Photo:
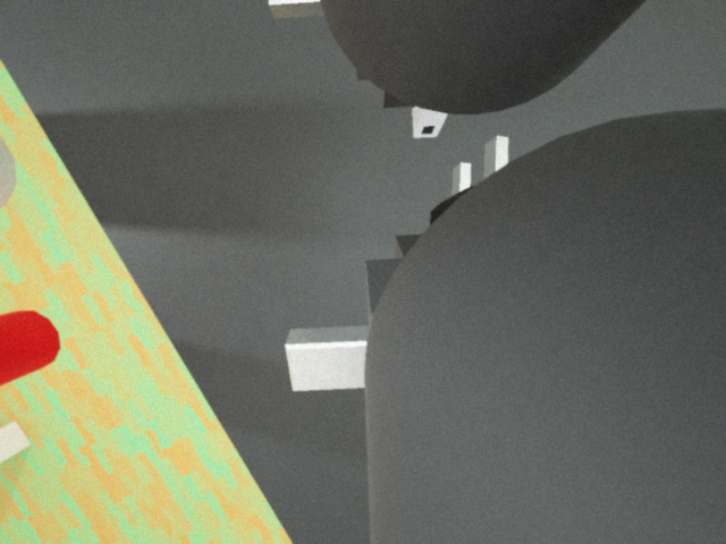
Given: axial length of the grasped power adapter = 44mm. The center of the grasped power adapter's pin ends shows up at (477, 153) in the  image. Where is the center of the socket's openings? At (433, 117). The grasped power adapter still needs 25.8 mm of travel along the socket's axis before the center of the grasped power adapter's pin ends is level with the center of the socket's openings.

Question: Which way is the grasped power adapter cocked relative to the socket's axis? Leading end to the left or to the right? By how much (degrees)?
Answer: 5° right

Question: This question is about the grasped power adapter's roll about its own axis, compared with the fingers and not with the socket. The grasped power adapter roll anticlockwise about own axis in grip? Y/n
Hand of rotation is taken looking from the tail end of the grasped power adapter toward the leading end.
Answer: no

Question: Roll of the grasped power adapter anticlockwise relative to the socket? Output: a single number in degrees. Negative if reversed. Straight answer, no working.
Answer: -11

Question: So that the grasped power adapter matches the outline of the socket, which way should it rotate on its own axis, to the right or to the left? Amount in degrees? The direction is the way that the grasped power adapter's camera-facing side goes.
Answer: 11° left

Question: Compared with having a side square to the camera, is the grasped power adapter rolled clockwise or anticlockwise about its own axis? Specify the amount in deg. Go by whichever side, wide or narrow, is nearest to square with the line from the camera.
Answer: 31° clockwise

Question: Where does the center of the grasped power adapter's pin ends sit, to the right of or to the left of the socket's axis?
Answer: right

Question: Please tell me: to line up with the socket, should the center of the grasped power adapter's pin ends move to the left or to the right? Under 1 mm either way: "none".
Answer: left

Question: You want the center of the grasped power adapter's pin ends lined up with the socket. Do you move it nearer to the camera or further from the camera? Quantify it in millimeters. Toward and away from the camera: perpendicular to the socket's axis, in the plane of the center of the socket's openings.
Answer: 18 mm further

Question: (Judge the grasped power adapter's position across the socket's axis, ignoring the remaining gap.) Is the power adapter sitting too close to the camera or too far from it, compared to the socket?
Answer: Too close

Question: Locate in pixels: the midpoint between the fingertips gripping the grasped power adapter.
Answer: (472, 247)

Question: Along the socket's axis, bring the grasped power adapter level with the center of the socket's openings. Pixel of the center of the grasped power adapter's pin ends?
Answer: (472, 83)

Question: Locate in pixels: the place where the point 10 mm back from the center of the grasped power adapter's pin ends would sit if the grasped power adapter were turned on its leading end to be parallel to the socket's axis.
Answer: (479, 181)

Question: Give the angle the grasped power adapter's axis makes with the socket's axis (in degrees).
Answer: 5
